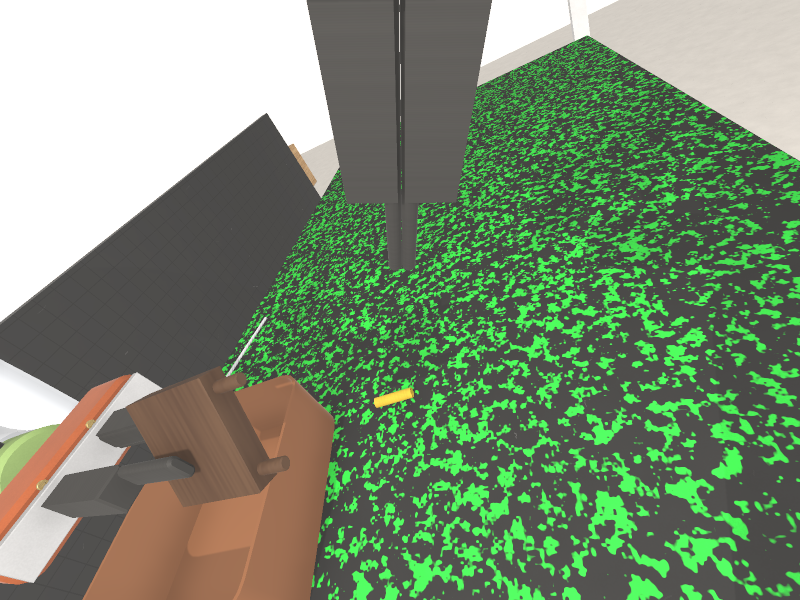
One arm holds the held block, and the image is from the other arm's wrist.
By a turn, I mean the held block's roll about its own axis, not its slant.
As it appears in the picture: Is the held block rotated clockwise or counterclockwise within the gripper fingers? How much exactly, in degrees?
clockwise, 28°
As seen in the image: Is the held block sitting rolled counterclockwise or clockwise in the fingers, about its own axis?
clockwise
